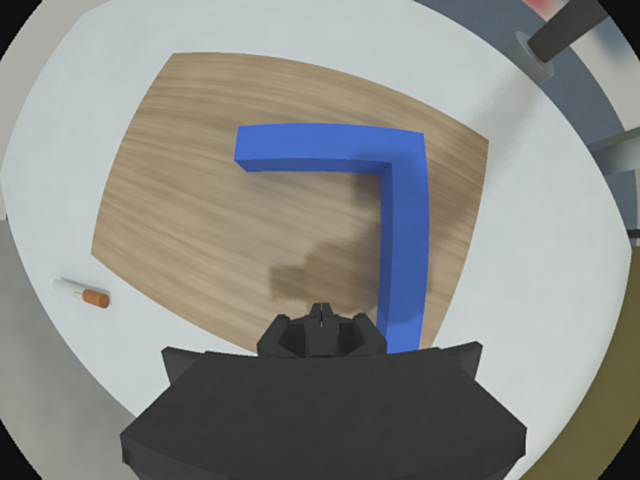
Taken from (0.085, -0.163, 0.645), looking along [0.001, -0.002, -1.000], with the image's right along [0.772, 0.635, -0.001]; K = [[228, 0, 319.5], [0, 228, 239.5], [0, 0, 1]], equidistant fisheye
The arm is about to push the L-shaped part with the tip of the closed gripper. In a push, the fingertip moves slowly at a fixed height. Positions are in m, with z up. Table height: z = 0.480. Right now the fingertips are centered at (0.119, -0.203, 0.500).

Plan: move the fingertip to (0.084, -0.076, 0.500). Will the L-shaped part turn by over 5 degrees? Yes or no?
No
